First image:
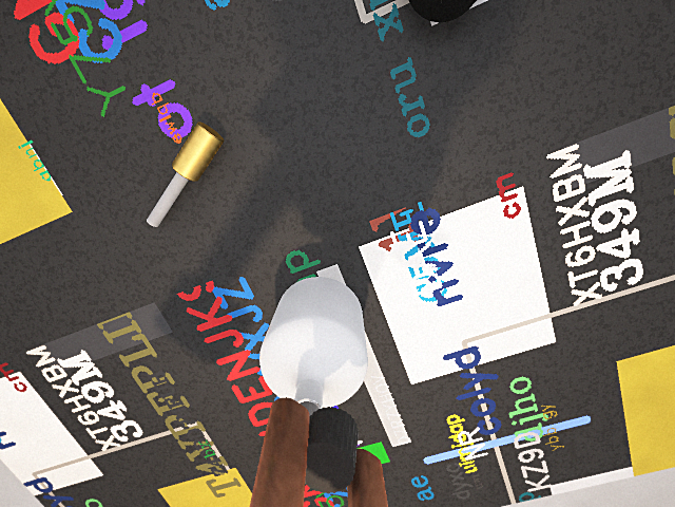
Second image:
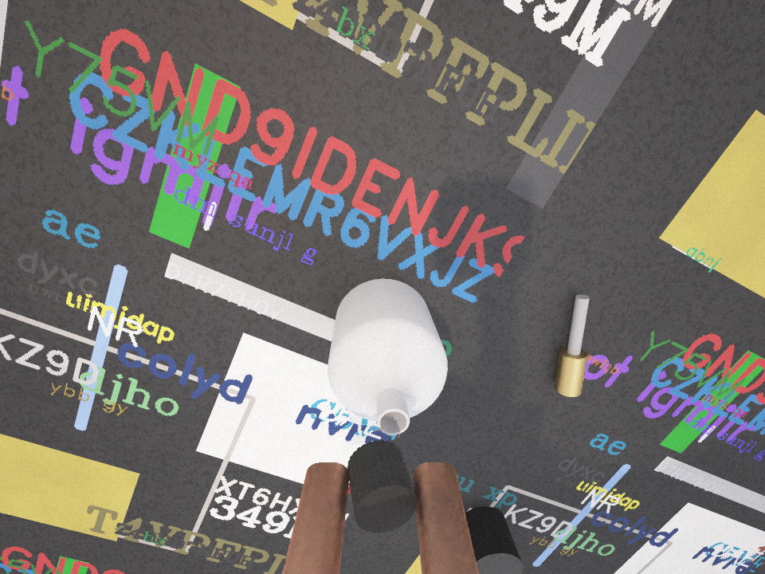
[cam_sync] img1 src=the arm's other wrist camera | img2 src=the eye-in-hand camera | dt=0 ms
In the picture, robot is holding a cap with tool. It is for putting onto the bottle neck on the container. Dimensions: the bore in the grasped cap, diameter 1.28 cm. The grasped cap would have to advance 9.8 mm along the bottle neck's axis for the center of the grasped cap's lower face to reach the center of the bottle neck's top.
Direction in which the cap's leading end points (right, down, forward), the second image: [-0.20, -0.35, 0.91]
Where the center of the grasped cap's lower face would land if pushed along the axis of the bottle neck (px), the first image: (333, 409)
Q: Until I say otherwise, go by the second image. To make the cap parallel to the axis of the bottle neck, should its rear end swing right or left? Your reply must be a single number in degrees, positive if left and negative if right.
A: 9
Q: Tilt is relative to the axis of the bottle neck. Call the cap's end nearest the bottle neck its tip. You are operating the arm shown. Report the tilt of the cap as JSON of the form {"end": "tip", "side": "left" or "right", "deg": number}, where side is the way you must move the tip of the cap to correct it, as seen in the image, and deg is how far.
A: {"end": "tip", "side": "right", "deg": 9}
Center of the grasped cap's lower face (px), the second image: (375, 462)
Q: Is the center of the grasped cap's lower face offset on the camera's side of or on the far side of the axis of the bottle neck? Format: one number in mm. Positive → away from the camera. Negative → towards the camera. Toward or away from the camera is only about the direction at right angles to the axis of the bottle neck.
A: 7
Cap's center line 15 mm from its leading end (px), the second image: (384, 503)
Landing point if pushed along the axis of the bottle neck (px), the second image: (374, 440)
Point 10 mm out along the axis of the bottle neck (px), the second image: (395, 444)
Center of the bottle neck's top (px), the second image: (393, 422)
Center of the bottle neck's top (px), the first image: (307, 411)
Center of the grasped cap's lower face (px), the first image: (332, 429)
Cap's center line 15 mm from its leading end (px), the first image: (325, 462)
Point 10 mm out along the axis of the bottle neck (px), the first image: (304, 431)
